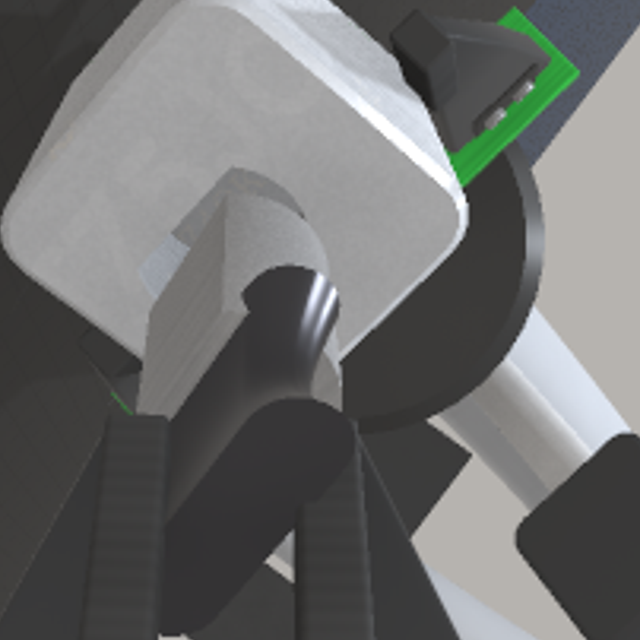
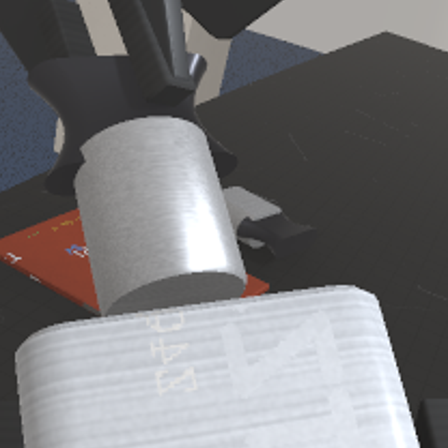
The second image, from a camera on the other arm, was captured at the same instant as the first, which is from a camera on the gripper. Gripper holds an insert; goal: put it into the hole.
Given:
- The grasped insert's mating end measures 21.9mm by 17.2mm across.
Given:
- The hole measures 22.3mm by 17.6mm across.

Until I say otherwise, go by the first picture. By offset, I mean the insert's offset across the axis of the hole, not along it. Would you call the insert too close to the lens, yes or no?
Yes

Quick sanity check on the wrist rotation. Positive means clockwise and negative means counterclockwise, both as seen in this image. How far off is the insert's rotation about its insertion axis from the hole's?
-10°

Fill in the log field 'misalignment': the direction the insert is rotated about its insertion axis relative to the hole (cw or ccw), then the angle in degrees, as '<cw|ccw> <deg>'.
ccw 10

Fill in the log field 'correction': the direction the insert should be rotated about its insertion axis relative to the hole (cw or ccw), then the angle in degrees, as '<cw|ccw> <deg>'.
cw 10

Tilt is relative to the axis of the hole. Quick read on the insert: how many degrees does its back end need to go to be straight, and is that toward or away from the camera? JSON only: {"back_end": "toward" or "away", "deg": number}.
{"back_end": "toward", "deg": 5}

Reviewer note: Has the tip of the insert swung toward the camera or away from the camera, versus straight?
The tip has swung 5° toward the camera.

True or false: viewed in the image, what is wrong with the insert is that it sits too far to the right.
True

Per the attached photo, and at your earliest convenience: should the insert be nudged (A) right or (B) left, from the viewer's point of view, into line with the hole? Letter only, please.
B

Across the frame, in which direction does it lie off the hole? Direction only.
right
